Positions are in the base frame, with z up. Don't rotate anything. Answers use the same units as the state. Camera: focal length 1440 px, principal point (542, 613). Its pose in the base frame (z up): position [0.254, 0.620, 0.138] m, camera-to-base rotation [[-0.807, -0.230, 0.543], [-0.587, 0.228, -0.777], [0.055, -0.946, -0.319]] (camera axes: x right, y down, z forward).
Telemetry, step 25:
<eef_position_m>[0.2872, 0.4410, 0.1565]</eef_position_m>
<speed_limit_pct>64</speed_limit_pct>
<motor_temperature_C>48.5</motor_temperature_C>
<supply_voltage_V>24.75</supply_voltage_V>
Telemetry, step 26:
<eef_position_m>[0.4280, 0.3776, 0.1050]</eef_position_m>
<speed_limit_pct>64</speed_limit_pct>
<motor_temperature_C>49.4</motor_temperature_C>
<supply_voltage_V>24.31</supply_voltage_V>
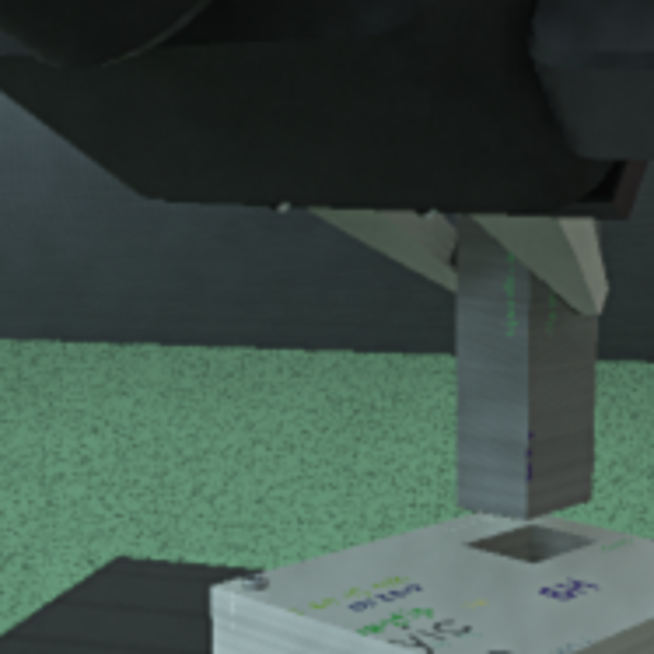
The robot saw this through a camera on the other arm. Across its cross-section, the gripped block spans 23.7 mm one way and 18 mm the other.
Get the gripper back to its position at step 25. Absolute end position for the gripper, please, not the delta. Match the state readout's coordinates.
[0.2872, 0.4410, 0.1565]
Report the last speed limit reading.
64%
